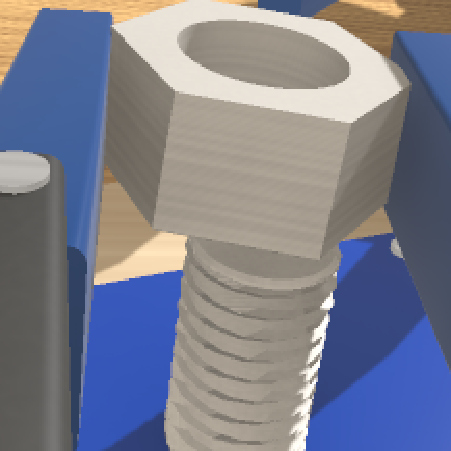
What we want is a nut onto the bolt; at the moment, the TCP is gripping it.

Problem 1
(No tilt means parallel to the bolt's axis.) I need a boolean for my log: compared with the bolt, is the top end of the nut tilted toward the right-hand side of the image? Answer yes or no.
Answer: yes

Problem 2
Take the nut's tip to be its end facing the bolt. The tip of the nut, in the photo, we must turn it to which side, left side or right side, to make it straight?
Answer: right

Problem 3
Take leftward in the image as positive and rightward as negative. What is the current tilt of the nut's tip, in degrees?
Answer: 3°

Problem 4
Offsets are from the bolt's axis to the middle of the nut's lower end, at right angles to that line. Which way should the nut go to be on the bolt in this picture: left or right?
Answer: right

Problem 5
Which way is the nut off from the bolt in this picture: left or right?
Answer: left

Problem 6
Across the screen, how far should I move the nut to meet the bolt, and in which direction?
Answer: 3.5 mm to the right
